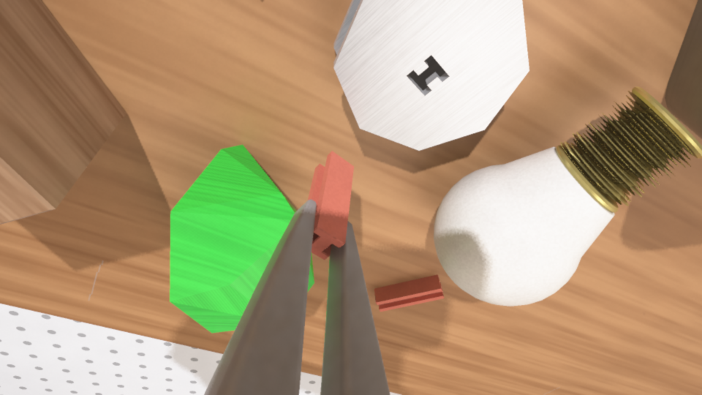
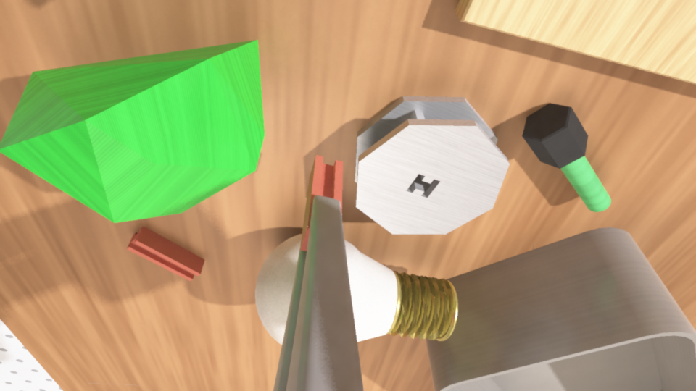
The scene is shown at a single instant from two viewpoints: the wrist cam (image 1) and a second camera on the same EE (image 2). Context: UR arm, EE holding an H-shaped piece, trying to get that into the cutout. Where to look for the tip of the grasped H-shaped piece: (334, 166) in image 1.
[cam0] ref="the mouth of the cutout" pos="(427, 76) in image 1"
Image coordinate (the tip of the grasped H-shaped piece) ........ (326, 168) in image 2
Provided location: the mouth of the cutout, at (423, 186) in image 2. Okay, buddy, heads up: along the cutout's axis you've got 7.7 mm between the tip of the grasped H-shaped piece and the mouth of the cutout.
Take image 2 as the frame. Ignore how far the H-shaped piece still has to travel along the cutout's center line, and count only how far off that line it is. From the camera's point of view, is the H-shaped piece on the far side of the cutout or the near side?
The near side
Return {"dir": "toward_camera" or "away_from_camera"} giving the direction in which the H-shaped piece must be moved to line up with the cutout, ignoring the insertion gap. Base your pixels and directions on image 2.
{"dir": "away_from_camera"}
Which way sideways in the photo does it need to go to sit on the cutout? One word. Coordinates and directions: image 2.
right
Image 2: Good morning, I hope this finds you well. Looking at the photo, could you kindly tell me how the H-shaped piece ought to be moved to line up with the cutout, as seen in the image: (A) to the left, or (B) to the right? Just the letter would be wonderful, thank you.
B
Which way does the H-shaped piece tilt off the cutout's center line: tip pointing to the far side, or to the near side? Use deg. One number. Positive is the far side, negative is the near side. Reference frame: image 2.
6
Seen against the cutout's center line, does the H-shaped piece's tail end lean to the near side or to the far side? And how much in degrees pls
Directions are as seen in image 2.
Near side, 6 deg
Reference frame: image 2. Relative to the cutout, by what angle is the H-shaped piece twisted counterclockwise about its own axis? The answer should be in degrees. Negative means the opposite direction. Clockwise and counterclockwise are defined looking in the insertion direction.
7
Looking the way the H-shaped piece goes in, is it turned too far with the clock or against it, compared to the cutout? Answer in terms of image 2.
Against it
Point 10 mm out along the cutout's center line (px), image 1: (434, 94)
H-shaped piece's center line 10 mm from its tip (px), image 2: (324, 189)
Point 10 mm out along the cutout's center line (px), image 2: (427, 208)
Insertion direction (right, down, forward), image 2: [-0.02, -0.69, 0.73]
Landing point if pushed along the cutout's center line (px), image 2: (326, 152)
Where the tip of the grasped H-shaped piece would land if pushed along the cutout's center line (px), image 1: (334, 150)
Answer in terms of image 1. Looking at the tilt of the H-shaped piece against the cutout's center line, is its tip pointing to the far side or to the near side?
Far side
